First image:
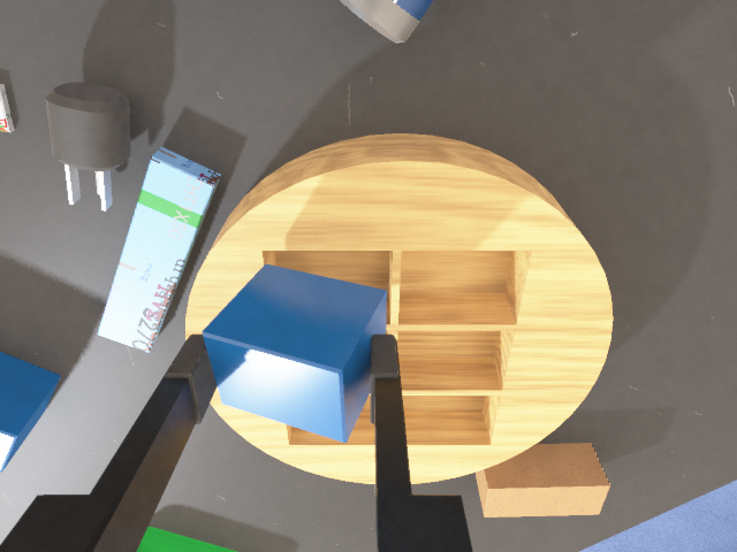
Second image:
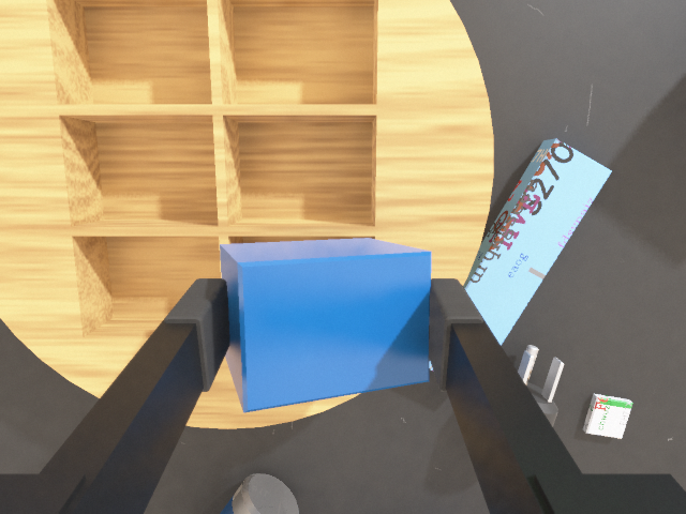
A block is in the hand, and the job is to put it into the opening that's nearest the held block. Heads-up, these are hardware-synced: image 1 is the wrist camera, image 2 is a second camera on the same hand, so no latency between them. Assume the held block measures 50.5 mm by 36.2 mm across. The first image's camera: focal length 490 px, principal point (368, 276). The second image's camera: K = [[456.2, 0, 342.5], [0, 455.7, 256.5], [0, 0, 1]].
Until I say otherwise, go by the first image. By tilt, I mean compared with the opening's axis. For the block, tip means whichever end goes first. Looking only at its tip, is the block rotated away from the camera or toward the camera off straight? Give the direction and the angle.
Toward the camera, 6°
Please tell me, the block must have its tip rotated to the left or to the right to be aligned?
To the left.
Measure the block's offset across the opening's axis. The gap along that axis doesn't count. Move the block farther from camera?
No
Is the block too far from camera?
Yes
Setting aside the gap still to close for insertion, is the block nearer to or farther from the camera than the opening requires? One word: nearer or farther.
farther
